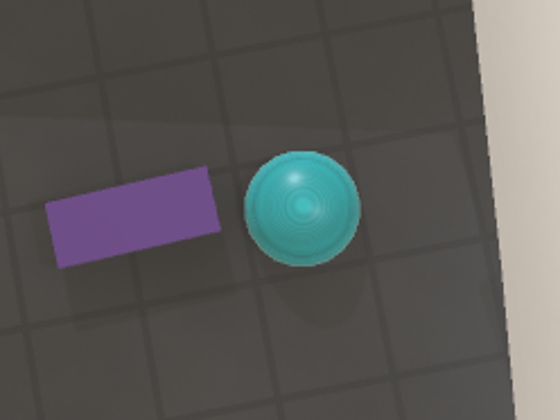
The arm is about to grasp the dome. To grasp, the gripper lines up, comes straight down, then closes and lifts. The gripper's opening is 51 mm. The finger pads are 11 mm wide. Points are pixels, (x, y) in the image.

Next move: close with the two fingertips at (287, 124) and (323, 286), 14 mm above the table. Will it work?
No
